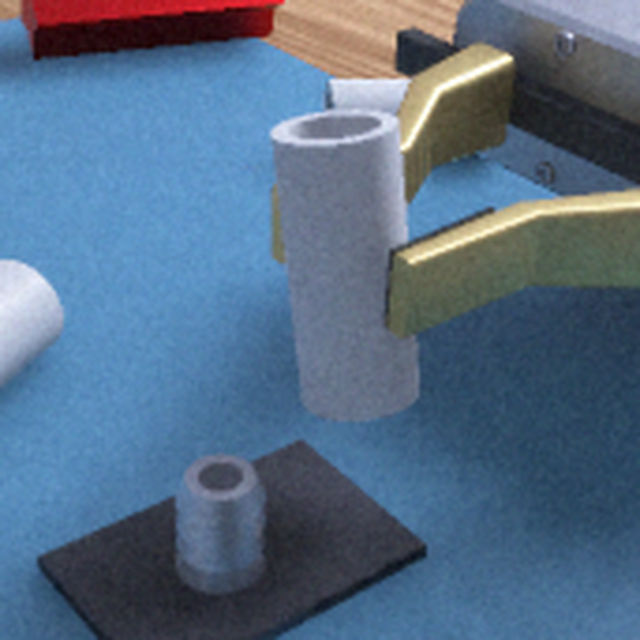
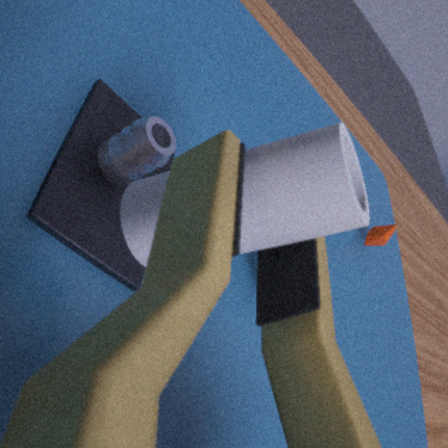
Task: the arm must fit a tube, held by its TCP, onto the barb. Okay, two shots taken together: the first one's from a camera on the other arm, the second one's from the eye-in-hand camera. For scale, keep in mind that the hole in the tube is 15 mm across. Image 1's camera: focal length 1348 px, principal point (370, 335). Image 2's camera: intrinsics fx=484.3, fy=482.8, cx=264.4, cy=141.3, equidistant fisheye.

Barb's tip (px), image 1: (220, 476)
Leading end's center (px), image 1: (361, 395)
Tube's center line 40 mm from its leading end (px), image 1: (338, 169)
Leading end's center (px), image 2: (147, 224)
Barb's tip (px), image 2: (161, 135)
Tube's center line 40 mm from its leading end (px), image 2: (320, 182)
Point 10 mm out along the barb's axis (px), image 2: (188, 119)
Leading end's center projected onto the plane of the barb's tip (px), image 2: (140, 228)
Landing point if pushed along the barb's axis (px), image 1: (360, 406)
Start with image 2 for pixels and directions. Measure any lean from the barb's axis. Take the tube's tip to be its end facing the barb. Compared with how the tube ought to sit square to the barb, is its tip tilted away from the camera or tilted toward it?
Toward it
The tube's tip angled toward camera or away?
toward
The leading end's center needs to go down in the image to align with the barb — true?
No
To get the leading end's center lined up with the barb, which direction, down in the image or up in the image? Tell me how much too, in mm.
Up, 17 mm
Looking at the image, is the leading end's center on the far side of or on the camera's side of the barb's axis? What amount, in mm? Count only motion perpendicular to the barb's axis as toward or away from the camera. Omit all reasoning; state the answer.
Camera's side, 25 mm
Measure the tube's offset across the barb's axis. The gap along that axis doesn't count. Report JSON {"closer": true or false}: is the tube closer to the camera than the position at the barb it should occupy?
{"closer": true}
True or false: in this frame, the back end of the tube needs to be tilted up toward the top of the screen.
True
